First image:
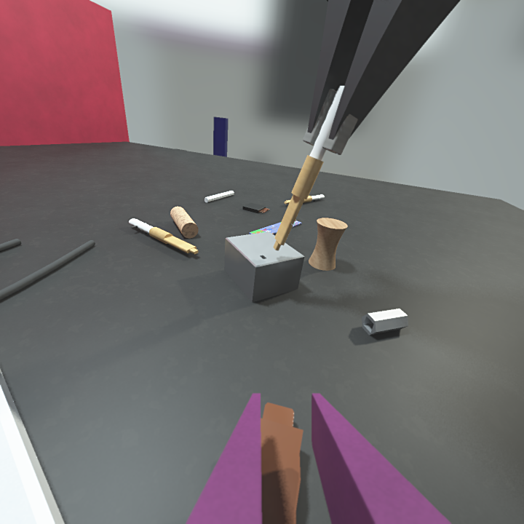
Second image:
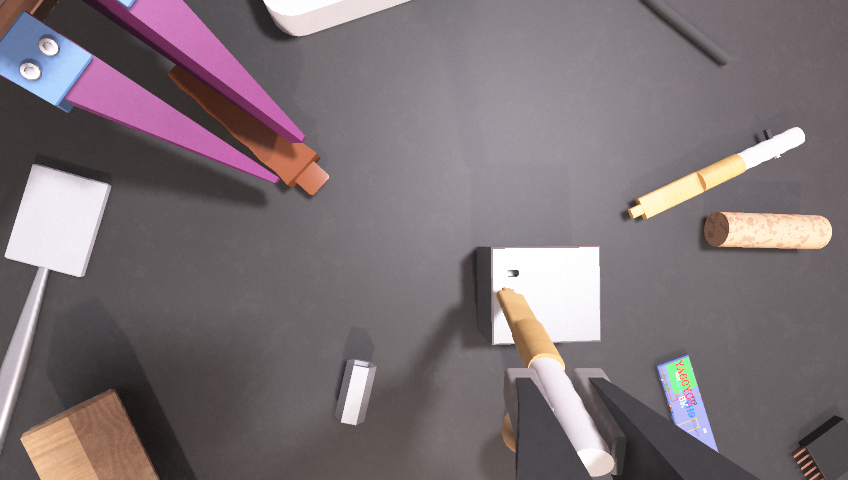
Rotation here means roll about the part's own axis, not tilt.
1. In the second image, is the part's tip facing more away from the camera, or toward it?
Away
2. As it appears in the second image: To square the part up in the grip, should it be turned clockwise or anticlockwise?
Anticlockwise
